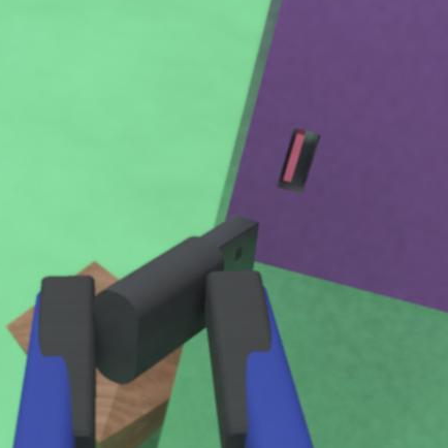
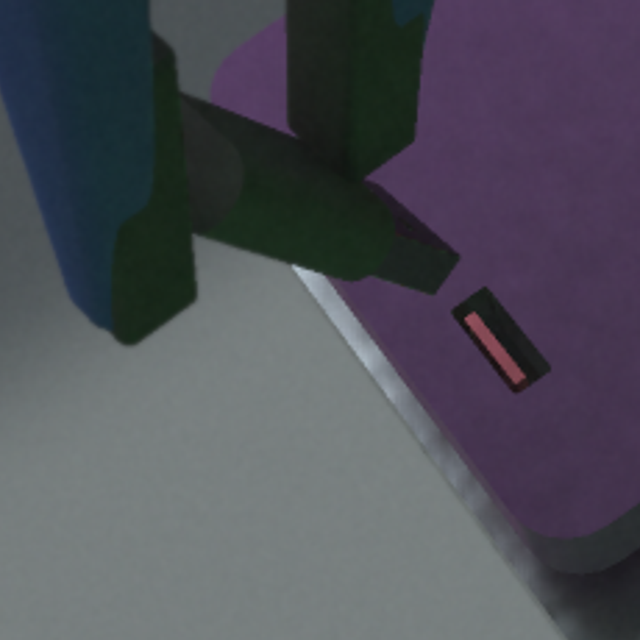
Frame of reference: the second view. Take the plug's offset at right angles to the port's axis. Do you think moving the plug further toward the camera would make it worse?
Yes
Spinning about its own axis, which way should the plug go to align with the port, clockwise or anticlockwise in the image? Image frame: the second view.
It should go clockwise.
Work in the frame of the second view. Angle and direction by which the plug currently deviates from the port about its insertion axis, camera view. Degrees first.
9° counterclockwise
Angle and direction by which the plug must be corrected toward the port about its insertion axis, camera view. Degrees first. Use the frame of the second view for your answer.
9° clockwise
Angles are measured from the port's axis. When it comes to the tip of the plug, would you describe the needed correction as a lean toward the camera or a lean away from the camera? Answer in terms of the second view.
Toward
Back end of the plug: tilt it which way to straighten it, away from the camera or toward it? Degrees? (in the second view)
Away from the camera, 4°
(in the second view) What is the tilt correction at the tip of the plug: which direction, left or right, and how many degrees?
Left, 23°
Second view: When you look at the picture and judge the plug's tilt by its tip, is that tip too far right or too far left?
The tip is too far right.
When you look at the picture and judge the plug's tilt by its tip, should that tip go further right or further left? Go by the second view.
The tip should go further left.
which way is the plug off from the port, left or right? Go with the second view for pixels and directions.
left
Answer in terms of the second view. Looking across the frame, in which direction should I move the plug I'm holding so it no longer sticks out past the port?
To the right.
